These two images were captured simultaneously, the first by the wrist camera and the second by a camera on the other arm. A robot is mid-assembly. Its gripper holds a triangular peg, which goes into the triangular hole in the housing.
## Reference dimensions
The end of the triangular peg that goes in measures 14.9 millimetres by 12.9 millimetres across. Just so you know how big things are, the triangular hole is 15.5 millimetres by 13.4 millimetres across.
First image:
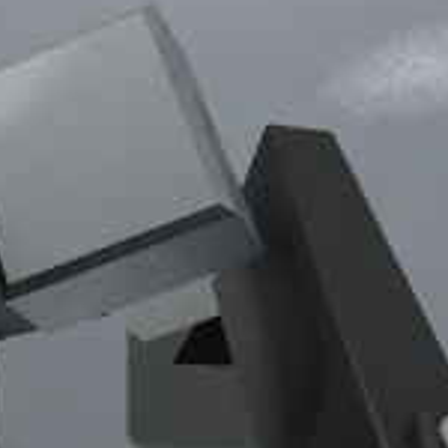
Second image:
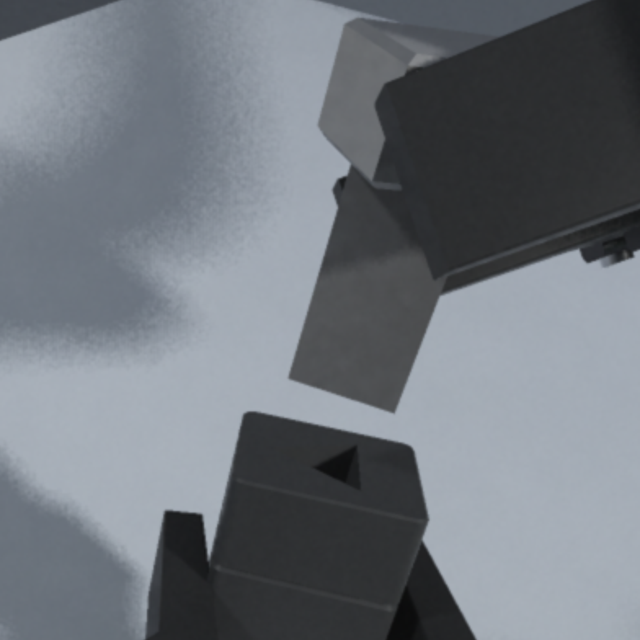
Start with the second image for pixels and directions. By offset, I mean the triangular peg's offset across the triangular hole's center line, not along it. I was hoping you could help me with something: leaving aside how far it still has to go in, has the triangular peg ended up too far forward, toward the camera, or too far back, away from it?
forward

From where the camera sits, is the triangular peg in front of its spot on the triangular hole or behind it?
in front

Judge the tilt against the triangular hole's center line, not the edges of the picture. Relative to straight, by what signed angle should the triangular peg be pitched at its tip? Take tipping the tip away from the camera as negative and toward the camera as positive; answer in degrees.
+7°

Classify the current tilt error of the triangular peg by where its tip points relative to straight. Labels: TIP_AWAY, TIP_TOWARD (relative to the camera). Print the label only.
TIP_AWAY

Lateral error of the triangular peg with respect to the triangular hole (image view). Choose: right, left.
Left

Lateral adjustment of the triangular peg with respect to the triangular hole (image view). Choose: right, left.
Right

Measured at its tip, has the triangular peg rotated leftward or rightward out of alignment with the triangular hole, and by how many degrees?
Leftward, 2°

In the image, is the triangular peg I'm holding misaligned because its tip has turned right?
No

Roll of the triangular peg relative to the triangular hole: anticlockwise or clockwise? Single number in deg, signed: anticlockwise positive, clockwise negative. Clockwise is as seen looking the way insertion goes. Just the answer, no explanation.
19

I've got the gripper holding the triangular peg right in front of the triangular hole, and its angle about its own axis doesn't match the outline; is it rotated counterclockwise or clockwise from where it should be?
It's rotated 19° counterclockwise from where it should be.
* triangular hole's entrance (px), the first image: [242, 325]
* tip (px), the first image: [196, 279]
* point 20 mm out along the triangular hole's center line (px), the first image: [228, 274]
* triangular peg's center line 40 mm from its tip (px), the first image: [89, 160]
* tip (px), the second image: [346, 382]
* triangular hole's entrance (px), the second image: [329, 460]
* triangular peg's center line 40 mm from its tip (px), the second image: [448, 81]
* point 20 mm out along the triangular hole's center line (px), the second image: [365, 335]
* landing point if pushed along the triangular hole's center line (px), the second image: [321, 469]
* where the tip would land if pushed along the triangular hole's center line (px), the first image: [208, 314]
